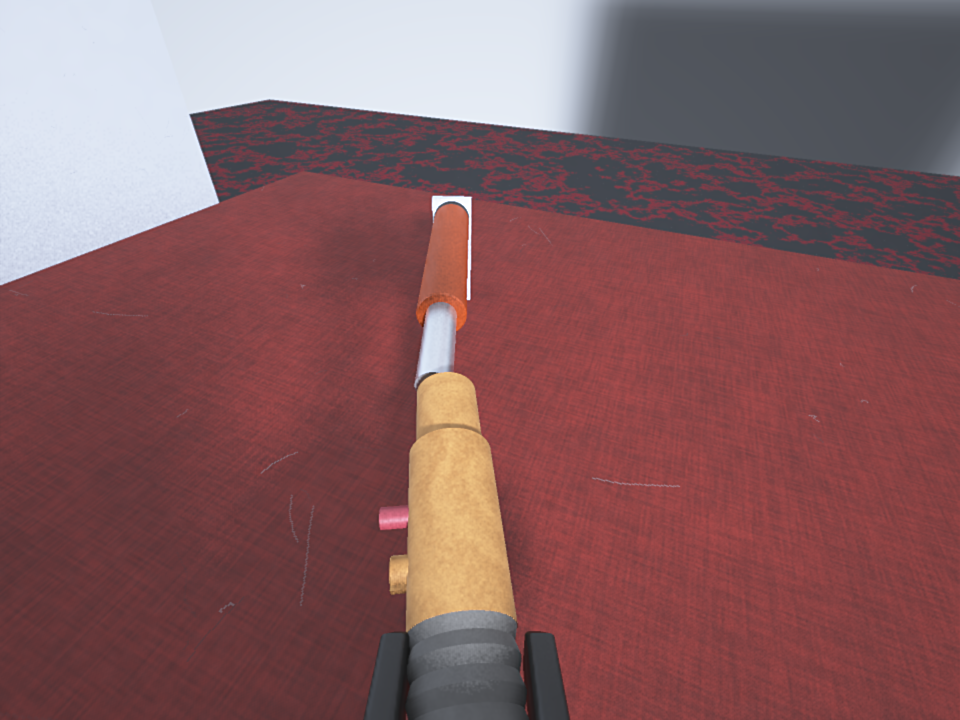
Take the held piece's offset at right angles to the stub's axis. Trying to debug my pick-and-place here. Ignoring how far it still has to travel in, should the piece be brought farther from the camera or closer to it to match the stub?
Farther

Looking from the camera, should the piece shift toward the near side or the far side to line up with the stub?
Far side

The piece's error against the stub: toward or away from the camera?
Toward

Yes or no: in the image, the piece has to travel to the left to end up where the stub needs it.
Yes

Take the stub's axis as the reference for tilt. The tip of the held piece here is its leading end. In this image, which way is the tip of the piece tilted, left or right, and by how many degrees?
Left, 5.7 degrees
